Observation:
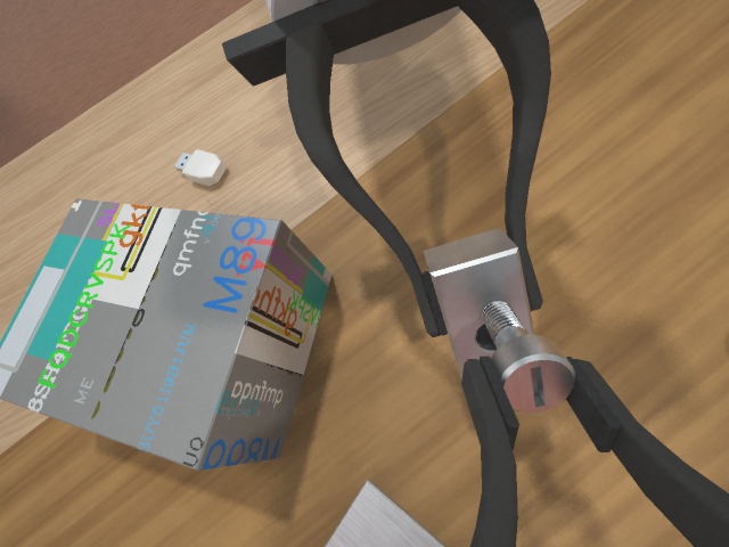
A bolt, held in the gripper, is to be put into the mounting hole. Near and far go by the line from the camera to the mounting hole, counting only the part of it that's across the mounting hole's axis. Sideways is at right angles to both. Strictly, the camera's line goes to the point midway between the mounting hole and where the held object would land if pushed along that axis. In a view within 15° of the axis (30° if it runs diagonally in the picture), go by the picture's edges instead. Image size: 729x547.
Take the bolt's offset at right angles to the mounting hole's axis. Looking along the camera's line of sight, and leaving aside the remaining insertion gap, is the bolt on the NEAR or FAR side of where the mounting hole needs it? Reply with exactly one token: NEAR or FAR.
NEAR

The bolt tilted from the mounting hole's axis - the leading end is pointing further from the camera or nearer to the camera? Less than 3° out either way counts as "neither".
neither

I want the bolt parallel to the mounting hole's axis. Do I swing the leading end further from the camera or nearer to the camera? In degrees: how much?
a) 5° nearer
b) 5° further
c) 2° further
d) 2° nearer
c
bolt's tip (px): (496, 313)
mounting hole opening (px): (494, 337)
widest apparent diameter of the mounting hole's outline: 36 px
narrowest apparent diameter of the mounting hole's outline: 29 px
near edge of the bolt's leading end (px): (491, 302)
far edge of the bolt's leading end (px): (502, 323)
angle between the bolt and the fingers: 0°
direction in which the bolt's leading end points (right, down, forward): [0.00, -0.44, 0.90]
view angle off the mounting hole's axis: 37°
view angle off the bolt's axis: 36°
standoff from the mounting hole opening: 0.3 mm
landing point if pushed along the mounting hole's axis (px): (496, 312)
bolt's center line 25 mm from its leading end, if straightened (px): (532, 375)
